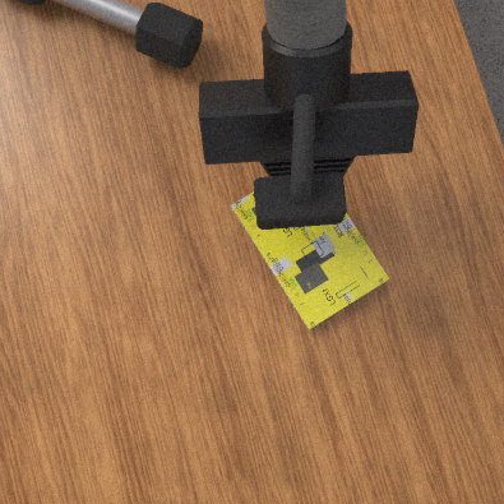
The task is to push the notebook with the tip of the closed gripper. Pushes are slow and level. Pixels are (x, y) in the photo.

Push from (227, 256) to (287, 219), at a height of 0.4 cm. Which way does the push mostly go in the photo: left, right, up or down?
right

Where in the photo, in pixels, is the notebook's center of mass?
(309, 242)

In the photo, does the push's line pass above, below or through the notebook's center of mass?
Above it

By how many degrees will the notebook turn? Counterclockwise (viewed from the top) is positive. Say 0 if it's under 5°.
-29
